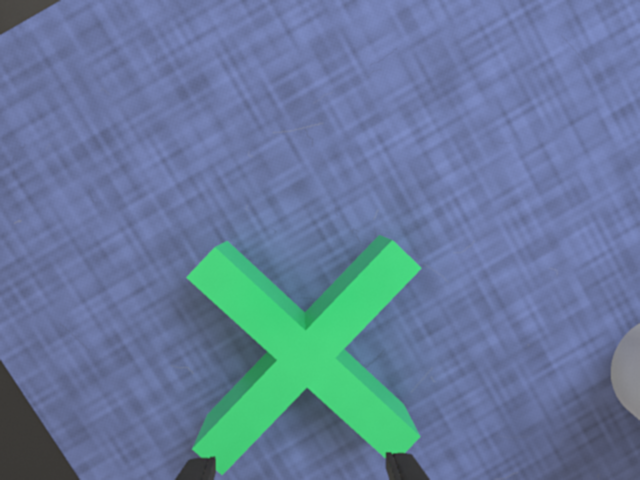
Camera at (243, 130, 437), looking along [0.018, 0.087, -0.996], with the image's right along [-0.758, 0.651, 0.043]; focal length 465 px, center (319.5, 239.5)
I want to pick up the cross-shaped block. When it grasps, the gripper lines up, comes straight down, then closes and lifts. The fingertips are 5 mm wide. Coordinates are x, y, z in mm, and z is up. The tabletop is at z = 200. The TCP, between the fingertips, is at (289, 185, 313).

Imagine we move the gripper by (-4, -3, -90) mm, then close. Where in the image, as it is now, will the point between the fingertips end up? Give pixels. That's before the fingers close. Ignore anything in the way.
(302, 346)

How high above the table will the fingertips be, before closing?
23 mm

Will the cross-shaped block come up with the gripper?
Yes

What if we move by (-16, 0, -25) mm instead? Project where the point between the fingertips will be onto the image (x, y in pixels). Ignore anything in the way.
(338, 388)

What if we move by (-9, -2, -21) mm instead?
(318, 402)

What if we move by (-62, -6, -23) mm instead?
(435, 287)

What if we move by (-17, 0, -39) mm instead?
(335, 372)
